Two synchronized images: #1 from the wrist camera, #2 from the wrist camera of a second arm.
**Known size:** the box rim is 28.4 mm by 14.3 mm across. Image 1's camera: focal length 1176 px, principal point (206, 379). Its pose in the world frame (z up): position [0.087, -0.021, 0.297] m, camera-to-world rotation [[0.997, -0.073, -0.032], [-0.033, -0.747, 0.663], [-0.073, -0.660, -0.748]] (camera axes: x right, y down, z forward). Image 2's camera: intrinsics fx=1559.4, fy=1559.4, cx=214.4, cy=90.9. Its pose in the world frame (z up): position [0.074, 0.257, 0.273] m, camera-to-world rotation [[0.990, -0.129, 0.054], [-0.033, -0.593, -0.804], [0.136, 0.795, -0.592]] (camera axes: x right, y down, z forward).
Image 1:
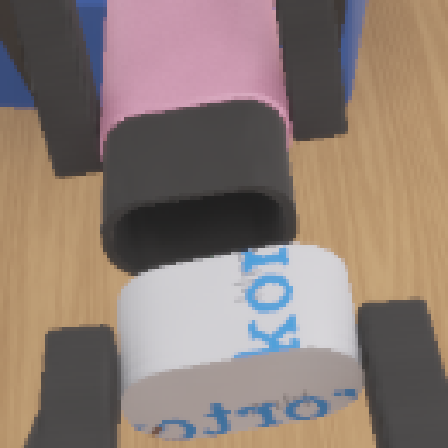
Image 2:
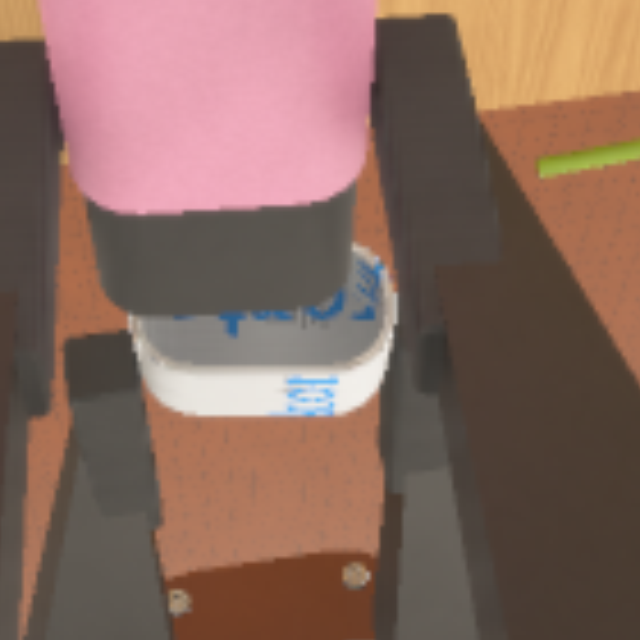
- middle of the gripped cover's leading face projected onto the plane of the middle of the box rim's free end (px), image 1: (228, 234)
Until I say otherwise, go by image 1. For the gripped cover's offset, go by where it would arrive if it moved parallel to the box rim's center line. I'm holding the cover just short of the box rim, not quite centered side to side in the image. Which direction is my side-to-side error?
Rightward.
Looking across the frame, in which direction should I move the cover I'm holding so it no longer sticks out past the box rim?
To the left.
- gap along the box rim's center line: 12.4 mm
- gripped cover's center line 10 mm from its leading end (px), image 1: (238, 354)
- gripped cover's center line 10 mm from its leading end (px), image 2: (262, 331)
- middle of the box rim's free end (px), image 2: (224, 257)
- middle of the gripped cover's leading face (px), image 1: (232, 293)
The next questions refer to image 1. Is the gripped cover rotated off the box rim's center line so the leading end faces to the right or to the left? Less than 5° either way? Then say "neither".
neither
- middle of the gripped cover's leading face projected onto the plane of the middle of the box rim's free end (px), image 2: (260, 247)
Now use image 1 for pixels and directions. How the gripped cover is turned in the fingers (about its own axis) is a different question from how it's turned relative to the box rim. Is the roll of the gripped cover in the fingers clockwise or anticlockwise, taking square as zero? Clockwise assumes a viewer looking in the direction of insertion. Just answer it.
anticlockwise
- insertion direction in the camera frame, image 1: [-0.03, -0.73, 0.68]
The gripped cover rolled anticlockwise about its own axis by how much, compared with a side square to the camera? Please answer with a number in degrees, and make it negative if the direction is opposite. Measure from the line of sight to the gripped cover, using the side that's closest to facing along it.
8
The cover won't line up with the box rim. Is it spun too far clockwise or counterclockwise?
It's spun 4° too far counterclockwise.
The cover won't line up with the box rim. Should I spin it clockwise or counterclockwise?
Spin it 4° clockwise.
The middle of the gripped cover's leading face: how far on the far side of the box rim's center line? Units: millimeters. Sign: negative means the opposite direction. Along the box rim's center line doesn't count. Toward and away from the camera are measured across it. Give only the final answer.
0.6
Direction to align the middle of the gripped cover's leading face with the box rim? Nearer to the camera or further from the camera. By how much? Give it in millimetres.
0.6 mm nearer
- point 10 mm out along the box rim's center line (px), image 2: (227, 303)
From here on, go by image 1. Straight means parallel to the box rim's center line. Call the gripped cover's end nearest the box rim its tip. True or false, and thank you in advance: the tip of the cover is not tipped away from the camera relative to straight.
True
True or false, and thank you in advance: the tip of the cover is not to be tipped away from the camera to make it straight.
False
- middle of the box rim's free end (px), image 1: (199, 233)
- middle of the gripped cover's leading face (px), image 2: (261, 303)
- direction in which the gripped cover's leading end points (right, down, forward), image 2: [-0.03, -0.46, -0.88]
